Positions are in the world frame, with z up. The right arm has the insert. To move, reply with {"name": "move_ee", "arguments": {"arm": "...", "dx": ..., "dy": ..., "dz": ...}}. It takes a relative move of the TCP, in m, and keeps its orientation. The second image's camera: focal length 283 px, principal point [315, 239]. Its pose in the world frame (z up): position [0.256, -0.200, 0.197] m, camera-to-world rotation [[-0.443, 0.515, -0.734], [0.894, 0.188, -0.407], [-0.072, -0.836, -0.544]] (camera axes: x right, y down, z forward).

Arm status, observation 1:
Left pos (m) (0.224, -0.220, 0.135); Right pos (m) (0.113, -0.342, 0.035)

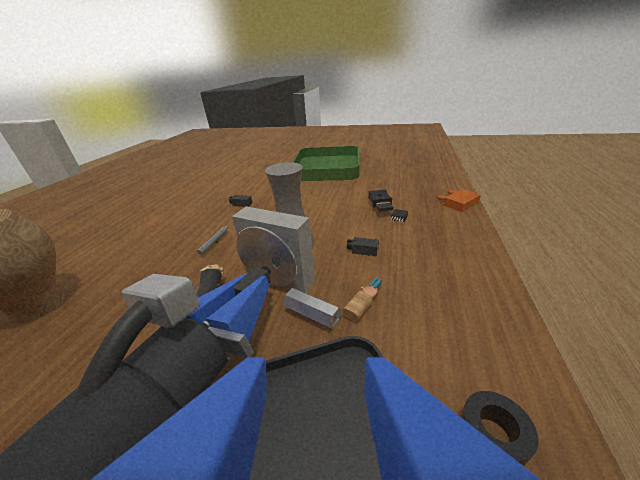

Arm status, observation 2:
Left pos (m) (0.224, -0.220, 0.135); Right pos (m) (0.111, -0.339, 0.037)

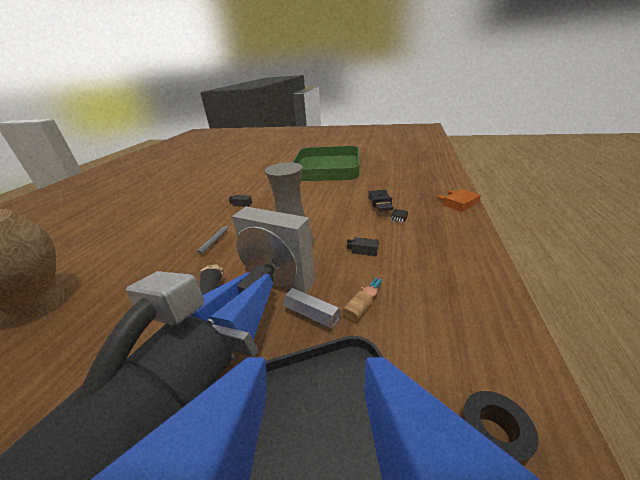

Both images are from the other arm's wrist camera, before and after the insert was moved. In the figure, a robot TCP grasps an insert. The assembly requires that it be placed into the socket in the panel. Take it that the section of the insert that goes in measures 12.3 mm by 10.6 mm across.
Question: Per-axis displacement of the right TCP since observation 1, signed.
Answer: (-0.002, 0.003, 0.002)
